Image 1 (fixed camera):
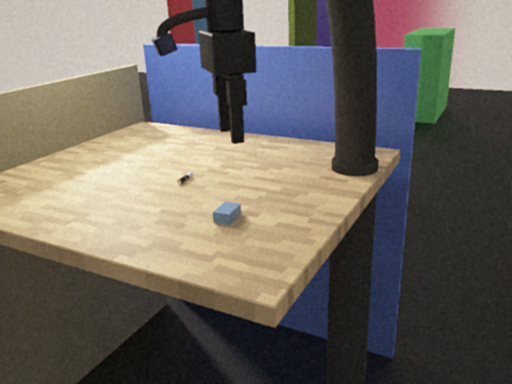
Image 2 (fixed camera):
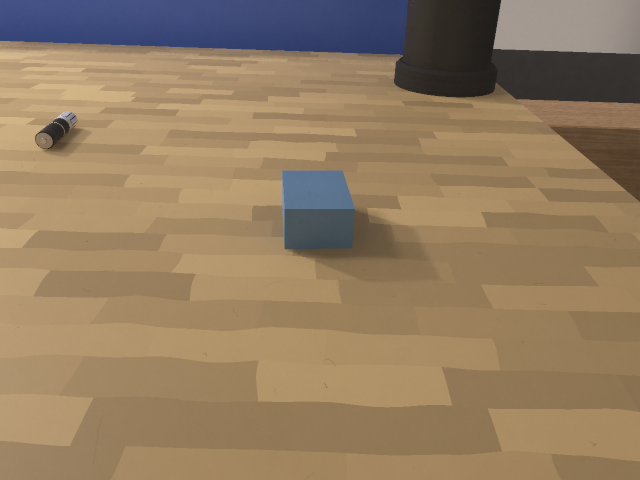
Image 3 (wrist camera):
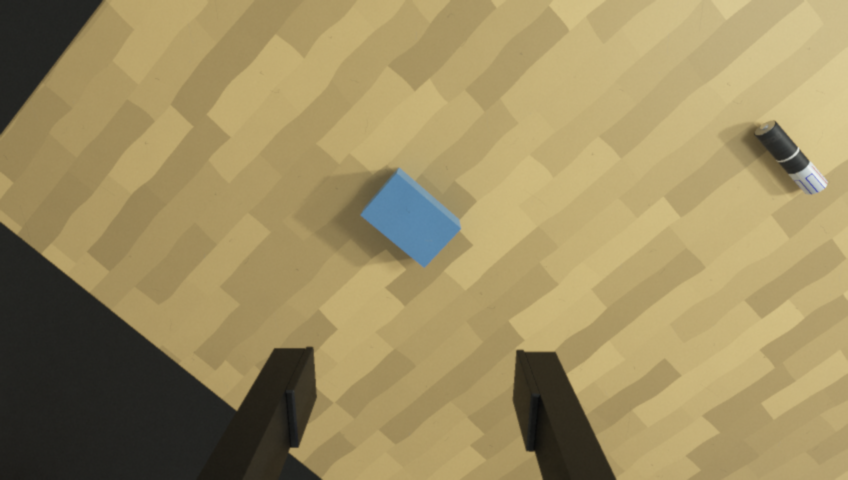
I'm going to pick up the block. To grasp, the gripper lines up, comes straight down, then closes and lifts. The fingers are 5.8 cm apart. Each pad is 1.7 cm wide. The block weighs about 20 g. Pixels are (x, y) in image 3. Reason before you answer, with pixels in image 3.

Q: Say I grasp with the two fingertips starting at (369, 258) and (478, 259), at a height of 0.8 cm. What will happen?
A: Way in: clear.
The fingers overlap it by 1.0 cm from their tips.
They meet a corner or a slope.
That's too steep for friction to hold.
Answer: It slips out as the fingers close.
